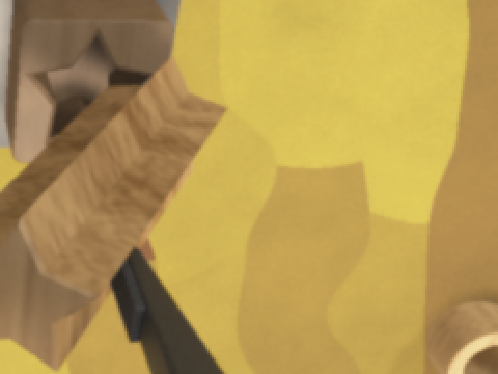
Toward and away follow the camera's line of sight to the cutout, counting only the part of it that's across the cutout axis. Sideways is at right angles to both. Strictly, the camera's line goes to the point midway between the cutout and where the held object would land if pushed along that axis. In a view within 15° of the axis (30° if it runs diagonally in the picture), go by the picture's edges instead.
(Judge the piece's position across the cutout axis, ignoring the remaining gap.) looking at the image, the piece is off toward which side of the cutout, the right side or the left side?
the right side

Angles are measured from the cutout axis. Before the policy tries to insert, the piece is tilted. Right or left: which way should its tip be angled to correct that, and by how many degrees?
Left, 22 degrees

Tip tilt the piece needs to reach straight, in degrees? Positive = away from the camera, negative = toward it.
-16°

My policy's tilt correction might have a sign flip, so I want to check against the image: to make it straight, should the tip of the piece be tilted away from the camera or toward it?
The tip should be tilted toward the camera.
